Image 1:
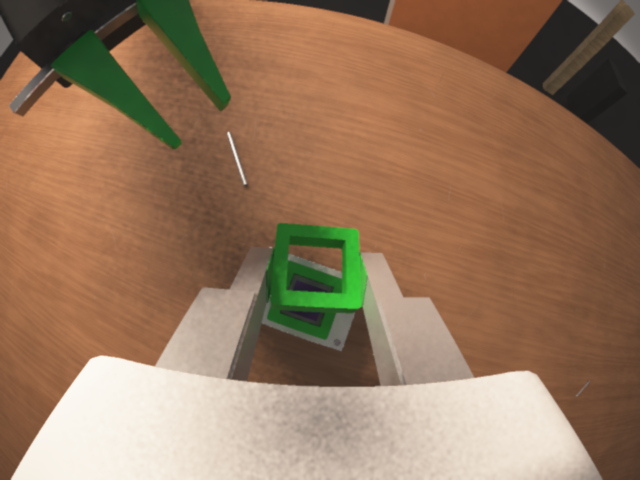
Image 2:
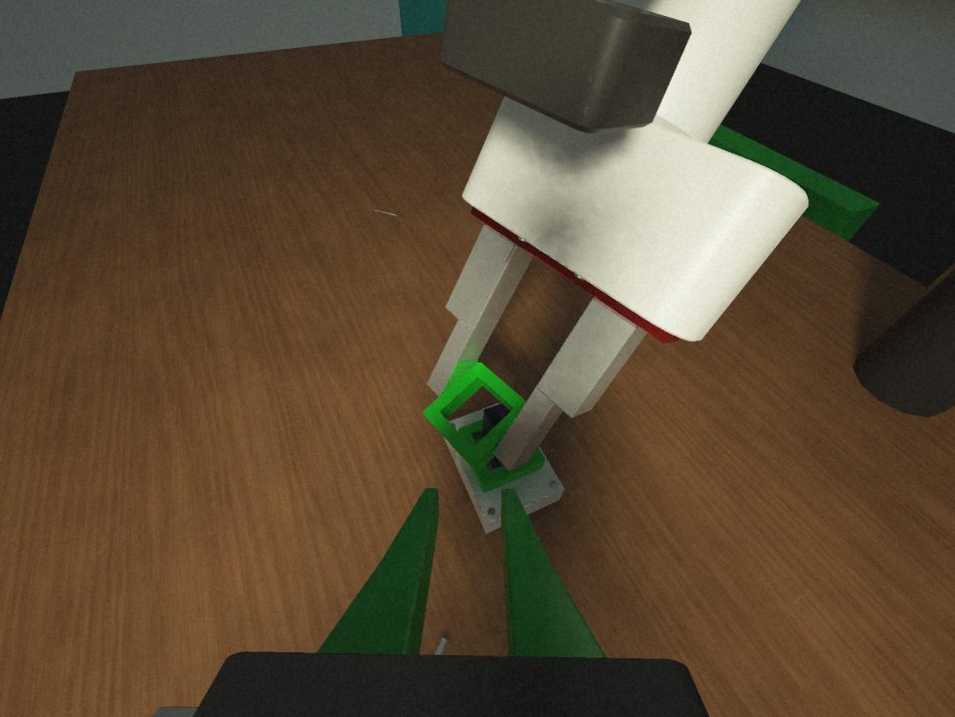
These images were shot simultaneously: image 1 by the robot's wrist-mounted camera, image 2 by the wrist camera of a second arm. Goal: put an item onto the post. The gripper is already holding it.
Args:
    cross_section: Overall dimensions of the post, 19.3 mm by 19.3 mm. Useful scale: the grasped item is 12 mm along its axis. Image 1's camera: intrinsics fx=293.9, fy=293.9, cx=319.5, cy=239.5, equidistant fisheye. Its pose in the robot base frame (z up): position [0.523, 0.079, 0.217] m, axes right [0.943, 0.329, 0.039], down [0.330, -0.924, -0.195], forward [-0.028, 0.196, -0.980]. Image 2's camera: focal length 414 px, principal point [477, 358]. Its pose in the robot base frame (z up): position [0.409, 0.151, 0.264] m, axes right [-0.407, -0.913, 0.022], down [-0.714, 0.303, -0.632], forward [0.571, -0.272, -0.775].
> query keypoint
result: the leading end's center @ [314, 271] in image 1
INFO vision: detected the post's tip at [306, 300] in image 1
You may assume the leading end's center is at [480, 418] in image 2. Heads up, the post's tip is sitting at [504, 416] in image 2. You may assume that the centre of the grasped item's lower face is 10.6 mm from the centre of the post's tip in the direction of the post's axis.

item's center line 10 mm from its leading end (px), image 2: [476, 411]
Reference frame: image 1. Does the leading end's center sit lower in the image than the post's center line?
no
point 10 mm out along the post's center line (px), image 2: [505, 408]
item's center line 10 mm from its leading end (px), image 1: [316, 265]
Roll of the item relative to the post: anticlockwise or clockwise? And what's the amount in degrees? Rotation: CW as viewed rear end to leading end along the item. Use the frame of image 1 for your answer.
anticlockwise, 17°
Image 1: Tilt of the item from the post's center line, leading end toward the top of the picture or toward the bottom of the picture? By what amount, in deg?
down, 15°
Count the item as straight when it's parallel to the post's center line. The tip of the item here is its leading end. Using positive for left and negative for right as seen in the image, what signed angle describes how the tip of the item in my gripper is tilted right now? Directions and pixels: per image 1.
5°
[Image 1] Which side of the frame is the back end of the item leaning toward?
Right
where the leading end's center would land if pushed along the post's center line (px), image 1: [314, 273]
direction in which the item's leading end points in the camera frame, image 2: [0.23, 0.52, 0.82]
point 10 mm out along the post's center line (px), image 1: [306, 300]
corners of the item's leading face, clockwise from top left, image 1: [277, 232], [353, 238], [355, 313], [270, 309]
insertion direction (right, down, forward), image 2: [-0.02, 0.63, 0.77]
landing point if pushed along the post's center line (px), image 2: [480, 427]
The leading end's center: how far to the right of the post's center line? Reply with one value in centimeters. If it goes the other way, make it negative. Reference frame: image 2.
-1.41
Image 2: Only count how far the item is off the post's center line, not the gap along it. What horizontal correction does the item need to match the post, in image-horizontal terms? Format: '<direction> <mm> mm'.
right 14.1 mm
